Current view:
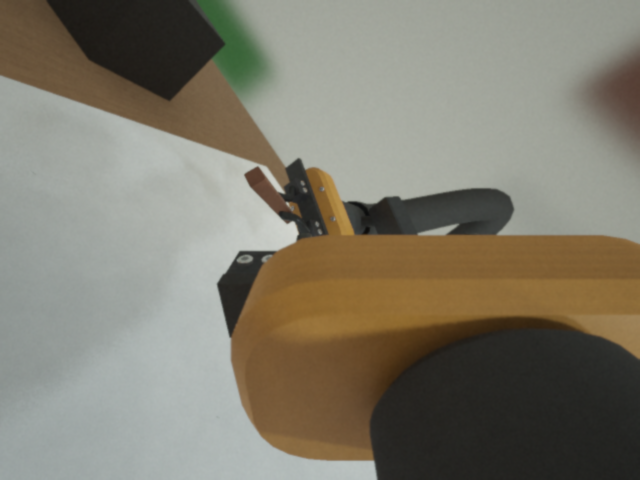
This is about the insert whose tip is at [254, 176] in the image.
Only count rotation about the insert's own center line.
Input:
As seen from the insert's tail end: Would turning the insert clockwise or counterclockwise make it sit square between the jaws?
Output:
Counterclockwise
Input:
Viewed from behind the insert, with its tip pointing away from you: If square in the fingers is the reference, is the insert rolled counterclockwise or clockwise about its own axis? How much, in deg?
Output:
9° clockwise
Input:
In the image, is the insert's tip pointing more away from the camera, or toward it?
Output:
Toward
